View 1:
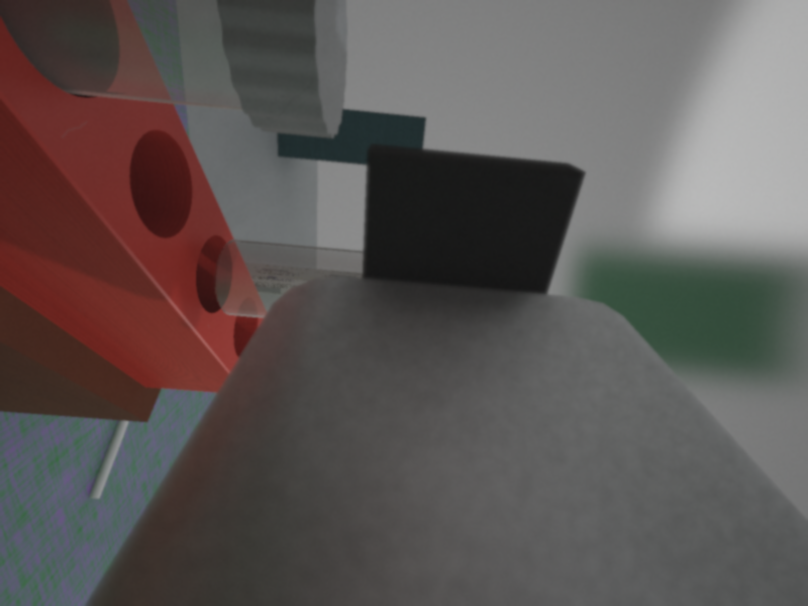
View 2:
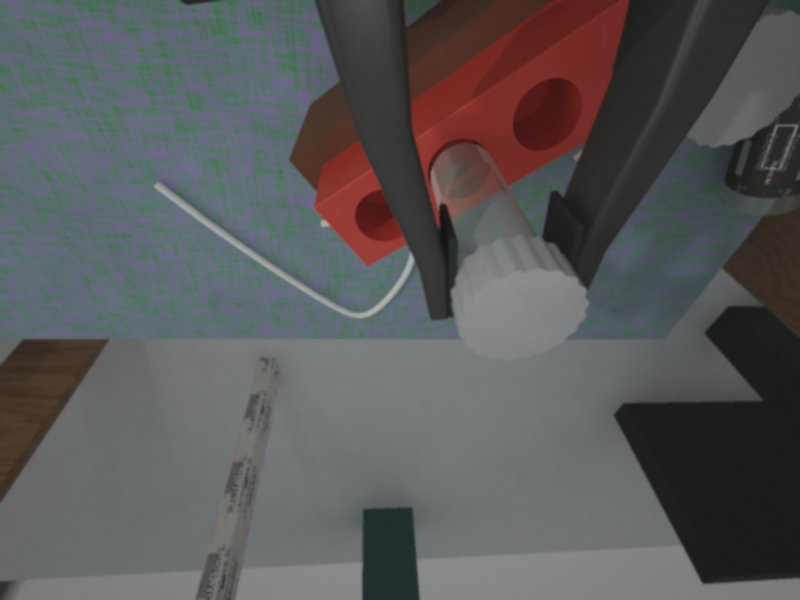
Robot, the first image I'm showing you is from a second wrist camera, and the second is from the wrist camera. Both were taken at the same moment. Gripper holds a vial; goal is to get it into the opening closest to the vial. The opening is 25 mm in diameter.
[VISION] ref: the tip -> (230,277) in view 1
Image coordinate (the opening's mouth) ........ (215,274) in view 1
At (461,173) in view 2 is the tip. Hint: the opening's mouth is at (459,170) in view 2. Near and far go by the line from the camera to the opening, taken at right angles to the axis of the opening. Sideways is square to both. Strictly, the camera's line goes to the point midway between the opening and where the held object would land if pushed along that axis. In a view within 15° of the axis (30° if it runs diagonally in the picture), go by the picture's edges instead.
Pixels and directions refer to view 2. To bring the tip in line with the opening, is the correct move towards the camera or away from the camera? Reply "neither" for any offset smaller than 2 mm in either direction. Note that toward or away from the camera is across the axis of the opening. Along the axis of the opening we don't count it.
neither
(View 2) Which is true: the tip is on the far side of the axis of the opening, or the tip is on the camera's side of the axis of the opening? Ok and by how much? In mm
1 mm to the camera's side
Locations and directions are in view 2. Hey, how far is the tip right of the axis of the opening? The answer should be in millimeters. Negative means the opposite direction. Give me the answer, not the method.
0
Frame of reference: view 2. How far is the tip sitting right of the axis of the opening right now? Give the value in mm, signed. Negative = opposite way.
0
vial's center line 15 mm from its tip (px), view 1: (277,281)
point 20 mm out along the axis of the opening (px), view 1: (278,280)
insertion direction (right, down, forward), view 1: [-1.00, -0.09, -0.03]
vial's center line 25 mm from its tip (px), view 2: (474,206)
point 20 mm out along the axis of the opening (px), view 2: (469,194)
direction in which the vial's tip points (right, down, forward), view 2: [-0.06, -0.67, 0.74]
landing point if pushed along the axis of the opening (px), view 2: (459,168)
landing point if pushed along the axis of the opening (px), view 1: (214,275)
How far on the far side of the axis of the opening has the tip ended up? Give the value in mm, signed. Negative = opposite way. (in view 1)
-1
